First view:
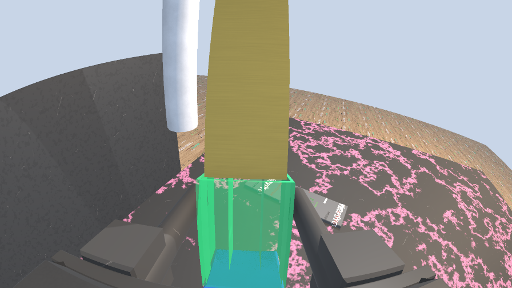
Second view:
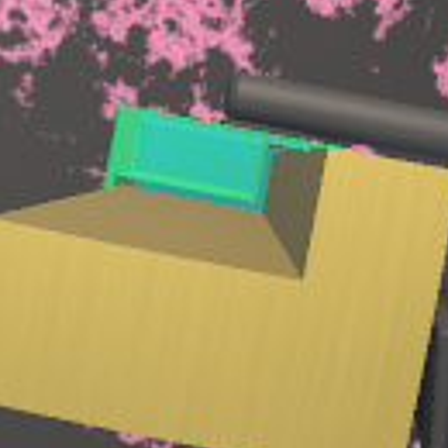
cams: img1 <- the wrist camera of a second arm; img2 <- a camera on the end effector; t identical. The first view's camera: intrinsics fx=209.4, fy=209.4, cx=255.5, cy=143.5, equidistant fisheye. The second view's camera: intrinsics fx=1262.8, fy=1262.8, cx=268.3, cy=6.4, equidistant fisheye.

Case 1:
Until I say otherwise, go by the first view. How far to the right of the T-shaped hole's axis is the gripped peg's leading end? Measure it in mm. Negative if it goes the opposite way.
-0.1
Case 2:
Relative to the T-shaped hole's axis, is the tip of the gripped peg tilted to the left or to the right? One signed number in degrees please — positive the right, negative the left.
0
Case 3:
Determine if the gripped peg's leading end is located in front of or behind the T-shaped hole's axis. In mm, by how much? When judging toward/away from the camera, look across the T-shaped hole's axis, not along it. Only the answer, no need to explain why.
Behind, 0.1 mm
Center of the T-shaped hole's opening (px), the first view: (246, 172)
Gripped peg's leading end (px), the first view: (246, 171)
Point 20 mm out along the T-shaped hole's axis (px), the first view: (247, 137)
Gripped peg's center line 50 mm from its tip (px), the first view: (249, 84)
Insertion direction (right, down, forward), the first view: [-0.03, 1.00, 0.04]
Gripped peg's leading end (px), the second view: (213, 245)
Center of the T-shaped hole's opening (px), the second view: (214, 244)
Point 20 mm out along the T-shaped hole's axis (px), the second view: (212, 252)
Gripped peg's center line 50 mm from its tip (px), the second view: (209, 266)
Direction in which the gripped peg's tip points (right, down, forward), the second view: [-0.03, 0.12, 0.99]
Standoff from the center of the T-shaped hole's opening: 0.4 mm
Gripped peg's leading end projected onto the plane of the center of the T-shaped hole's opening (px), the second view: (213, 244)
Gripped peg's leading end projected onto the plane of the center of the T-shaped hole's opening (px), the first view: (246, 172)
